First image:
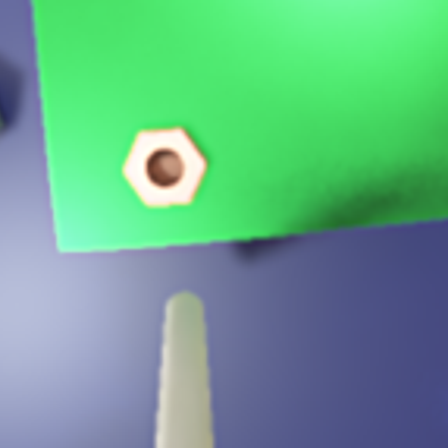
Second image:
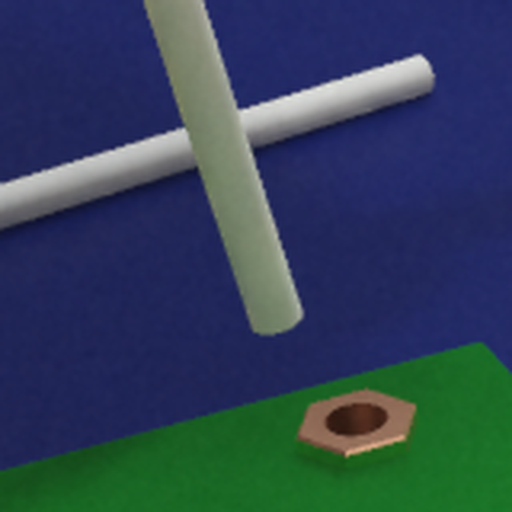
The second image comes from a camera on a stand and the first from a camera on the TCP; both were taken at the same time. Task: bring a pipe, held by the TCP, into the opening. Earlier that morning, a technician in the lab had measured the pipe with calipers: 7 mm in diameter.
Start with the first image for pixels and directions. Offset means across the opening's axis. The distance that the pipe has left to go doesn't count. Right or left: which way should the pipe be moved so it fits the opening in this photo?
left
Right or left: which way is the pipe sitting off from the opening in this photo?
right
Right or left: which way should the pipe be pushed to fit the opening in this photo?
It should be pushed to the left.
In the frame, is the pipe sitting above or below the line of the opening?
Below
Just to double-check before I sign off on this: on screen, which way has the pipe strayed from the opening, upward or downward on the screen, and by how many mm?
Downward, 27 mm
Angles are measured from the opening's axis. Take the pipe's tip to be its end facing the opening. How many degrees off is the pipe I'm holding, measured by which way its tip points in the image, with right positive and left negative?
-9°
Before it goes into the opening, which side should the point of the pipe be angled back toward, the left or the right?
It should be angled back toward the right.
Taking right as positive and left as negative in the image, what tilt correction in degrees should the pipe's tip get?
9°
